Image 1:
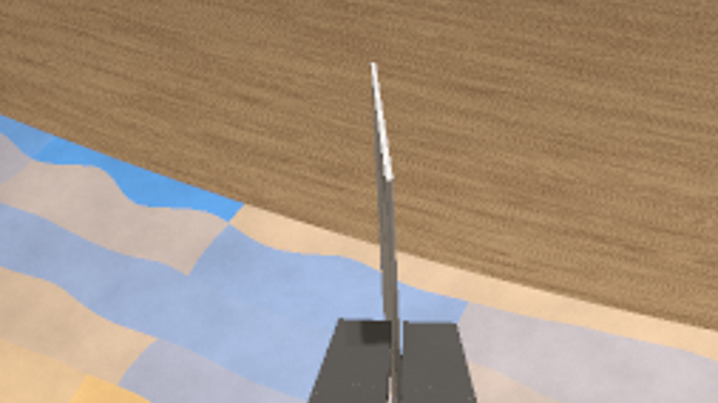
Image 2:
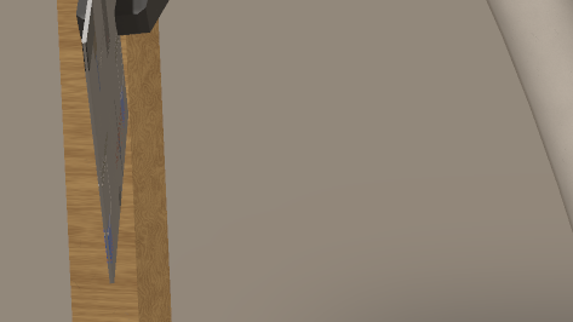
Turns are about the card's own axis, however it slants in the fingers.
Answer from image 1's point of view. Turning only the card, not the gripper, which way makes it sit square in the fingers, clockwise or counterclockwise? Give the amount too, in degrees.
clockwise, 4°
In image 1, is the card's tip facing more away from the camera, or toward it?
away
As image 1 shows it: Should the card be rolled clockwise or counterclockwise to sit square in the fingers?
clockwise
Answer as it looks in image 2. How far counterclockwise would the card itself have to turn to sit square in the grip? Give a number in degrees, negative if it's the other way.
4
